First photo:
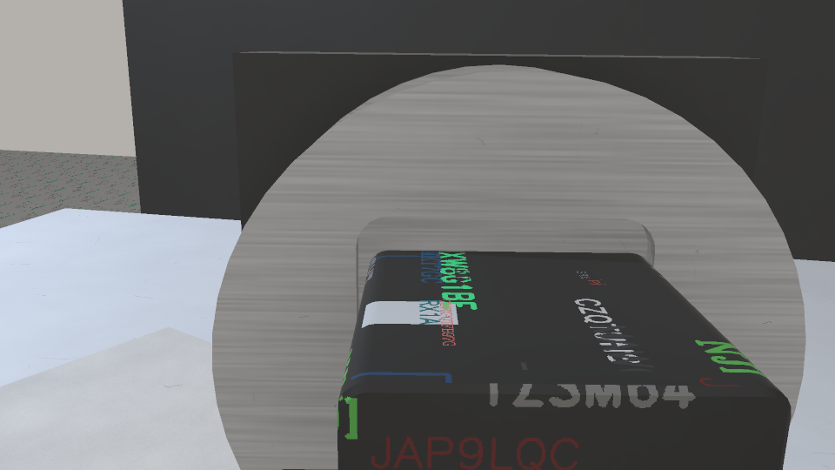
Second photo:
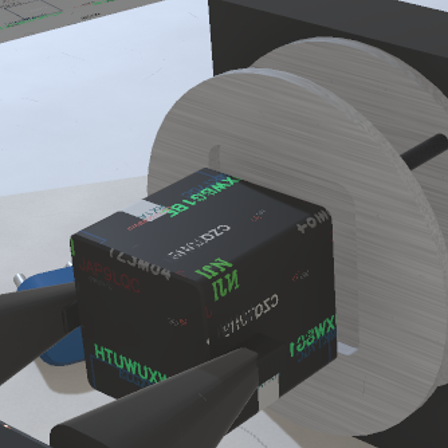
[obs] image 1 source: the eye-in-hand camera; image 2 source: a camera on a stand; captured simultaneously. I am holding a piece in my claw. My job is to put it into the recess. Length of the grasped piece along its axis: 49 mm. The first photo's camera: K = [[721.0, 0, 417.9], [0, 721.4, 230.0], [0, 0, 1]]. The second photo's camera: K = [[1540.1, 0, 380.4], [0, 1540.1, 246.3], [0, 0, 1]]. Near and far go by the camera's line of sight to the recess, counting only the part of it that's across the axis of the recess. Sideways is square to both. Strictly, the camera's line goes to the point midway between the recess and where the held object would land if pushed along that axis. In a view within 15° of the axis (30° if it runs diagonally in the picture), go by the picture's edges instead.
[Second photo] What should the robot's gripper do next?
It's lined up and straight, so slide it straight in.
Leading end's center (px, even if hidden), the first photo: (503, 378)
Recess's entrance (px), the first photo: (500, 357)
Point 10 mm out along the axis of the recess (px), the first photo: (507, 382)
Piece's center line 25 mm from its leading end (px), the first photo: (523, 459)
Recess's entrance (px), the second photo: (282, 250)
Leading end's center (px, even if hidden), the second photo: (270, 262)
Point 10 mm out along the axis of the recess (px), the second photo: (258, 264)
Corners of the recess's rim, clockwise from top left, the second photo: (206, 140), (354, 188), (359, 360), (219, 304)
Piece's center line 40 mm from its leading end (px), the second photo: (165, 325)
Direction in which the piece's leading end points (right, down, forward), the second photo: [0.61, -0.39, 0.69]
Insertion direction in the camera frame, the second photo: [0.61, -0.38, 0.69]
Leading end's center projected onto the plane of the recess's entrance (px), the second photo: (283, 255)
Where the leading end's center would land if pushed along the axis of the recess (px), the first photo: (500, 365)

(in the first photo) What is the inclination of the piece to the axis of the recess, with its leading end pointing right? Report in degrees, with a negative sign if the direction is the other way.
-0.1

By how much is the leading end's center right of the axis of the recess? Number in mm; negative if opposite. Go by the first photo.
-0.4
